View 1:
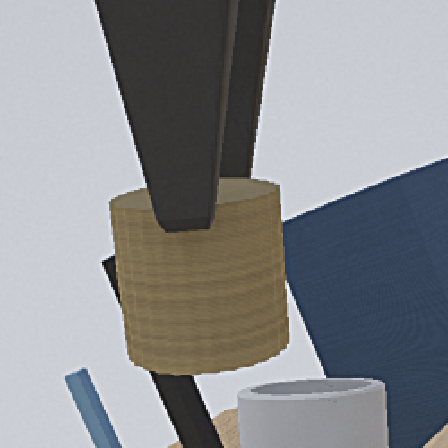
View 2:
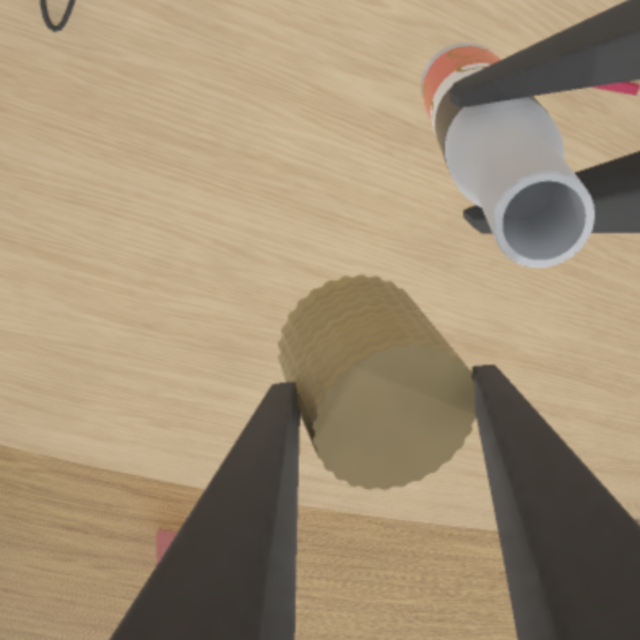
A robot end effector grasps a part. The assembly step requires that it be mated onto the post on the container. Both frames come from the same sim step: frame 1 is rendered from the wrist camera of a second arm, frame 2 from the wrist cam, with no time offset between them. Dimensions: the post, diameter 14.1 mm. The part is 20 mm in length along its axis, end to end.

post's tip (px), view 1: [310, 386]
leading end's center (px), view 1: [208, 345]
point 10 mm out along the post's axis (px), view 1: [303, 280]
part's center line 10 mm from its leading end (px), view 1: [201, 268]
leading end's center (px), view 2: [351, 343]
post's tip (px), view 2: [544, 221]
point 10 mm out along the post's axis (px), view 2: [563, 254]
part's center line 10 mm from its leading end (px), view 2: [373, 379]
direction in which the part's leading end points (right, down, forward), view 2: [-0.27, -0.35, 0.90]
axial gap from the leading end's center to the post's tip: 2.9 mm
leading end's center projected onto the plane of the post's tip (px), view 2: [351, 332]
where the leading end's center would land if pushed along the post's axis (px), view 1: [210, 368]
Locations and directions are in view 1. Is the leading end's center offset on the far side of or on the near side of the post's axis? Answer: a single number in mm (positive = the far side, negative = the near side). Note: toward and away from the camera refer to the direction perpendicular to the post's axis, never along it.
28.7
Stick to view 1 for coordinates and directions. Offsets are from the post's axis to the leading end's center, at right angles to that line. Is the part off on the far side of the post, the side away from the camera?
Yes
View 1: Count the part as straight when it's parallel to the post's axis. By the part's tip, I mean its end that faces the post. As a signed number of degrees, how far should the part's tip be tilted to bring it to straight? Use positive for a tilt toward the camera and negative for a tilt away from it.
+15.7°
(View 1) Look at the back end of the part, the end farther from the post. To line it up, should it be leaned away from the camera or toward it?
Away
